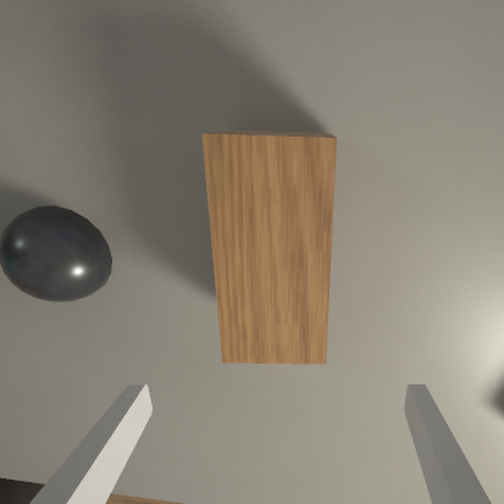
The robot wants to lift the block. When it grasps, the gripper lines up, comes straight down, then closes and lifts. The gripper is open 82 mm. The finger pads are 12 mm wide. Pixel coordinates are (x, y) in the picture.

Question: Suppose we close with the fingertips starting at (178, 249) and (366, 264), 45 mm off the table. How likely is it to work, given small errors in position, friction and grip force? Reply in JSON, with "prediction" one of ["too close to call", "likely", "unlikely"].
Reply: {"prediction": "likely"}
